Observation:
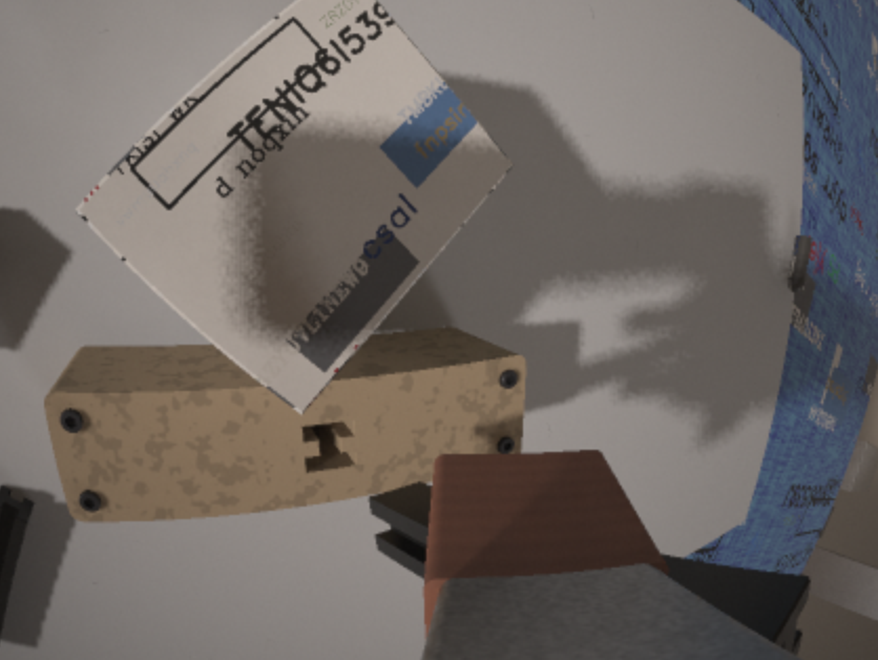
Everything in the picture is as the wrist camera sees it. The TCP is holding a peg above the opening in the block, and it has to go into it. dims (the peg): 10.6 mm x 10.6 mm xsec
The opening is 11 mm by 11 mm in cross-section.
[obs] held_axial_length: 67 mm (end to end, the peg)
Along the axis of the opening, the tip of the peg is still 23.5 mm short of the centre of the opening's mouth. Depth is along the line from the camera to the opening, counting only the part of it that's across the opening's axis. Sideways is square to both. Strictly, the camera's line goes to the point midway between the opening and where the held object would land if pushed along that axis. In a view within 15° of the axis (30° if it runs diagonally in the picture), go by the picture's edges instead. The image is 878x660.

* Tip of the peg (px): (397, 515)
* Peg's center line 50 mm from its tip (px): (645, 614)
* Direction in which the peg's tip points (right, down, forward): [-0.62, 0.20, 0.76]
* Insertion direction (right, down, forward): [-0.49, -0.01, 0.87]
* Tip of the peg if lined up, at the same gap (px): (368, 503)
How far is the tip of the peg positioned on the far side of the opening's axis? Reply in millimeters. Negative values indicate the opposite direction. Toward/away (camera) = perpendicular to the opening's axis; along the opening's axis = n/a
5.9
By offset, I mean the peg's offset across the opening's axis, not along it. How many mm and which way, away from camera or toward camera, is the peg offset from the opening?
5.9 mm away from the camera.
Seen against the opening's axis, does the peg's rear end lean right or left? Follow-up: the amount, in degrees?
Right, 14°
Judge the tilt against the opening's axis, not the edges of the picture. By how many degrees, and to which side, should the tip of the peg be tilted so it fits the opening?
14° to the right
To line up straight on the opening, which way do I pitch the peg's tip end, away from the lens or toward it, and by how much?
Toward the lens, 7°
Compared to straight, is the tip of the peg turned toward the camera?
No
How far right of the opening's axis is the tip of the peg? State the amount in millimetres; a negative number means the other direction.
2.9
